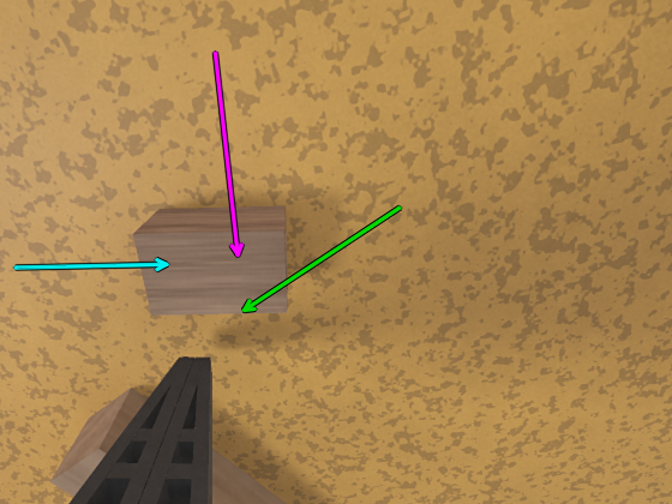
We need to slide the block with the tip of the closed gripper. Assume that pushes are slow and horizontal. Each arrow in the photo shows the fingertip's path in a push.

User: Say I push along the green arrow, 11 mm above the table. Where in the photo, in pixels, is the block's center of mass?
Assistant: [220, 258]

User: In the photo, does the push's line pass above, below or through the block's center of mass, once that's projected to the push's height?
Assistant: Below it

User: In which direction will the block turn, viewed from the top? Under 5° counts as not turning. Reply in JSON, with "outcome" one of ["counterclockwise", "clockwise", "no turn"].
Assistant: {"outcome": "clockwise"}
